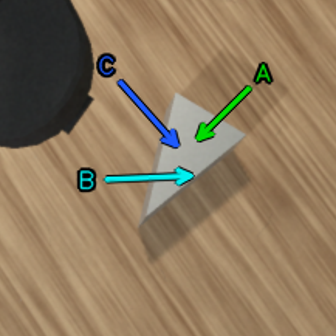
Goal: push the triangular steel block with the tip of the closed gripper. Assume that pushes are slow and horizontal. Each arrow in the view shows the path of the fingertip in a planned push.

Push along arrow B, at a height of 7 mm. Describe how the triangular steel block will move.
It slides, and turns counterclockwise by about 45° (seen from above).
